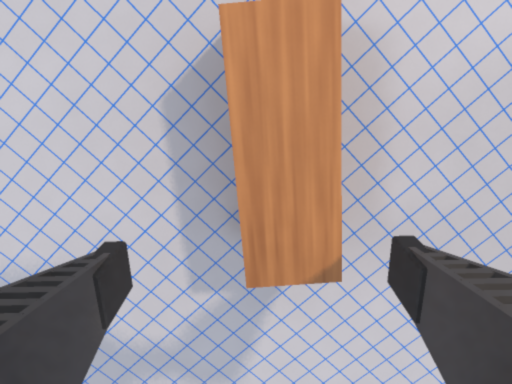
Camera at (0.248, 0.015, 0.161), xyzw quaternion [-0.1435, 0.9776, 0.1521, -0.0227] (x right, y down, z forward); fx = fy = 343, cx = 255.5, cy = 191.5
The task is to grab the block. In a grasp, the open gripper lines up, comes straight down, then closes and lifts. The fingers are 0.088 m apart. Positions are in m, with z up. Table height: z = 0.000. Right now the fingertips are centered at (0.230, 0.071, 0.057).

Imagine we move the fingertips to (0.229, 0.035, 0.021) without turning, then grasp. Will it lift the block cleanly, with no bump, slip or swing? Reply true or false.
true

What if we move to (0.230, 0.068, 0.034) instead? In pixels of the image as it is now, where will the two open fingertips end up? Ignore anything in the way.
(151, 230) and (369, 225)

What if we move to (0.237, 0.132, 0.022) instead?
(119, 331) and (299, 328)

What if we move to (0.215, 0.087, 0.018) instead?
(186, 259) and (374, 256)

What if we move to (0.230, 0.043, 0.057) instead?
(145, 192) and (423, 186)

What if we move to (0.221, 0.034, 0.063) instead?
(178, 176) and (476, 170)

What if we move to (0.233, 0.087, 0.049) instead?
(122, 288) and (355, 284)

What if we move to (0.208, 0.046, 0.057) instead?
(213, 218) and (484, 213)

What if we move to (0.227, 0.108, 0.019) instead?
(150, 292) and (334, 289)
